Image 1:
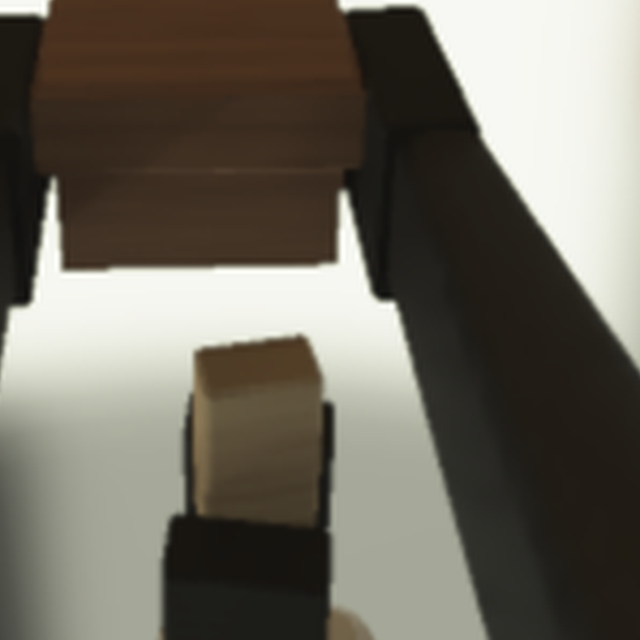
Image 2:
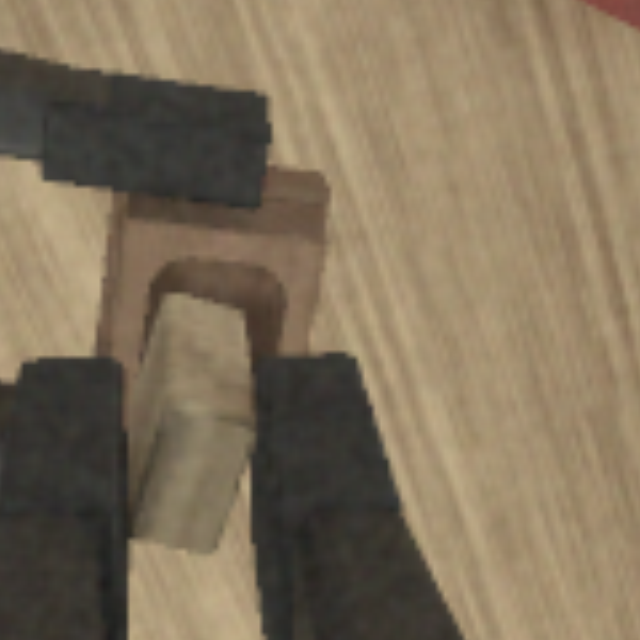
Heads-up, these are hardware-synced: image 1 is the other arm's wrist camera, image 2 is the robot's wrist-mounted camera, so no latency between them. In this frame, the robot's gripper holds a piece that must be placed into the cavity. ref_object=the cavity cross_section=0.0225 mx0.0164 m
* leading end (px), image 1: [257, 361]
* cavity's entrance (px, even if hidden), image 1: [196, 204]
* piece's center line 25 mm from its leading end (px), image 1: [254, 506]
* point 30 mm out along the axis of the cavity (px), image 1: [198, 395]
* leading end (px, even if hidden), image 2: [185, 361]
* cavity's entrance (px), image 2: [210, 348]
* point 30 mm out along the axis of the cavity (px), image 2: [221, 470]
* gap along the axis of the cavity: 20 mm
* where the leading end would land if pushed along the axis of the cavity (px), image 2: [181, 288]
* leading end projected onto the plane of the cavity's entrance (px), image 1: [260, 226]

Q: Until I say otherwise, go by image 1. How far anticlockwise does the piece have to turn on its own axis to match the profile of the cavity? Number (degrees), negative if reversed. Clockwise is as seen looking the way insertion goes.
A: 9

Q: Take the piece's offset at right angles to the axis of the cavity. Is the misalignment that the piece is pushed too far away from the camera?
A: No

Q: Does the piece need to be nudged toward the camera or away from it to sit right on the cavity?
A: Away from it

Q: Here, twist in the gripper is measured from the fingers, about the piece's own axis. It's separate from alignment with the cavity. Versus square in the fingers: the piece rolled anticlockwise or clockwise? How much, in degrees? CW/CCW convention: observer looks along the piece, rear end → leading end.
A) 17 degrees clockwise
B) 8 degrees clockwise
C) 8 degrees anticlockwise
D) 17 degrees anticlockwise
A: A

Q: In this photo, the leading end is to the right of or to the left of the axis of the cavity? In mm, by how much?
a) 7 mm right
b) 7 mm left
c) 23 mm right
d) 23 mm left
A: a

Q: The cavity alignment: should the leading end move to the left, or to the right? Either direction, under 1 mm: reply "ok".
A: left

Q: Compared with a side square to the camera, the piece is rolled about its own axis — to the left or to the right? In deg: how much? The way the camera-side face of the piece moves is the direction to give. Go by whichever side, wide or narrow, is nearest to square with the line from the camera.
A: right, 14 degrees

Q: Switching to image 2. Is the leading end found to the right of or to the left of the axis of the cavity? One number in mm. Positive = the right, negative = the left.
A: -3

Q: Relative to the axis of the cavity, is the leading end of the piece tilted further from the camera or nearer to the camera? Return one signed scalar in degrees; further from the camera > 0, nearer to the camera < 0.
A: 0
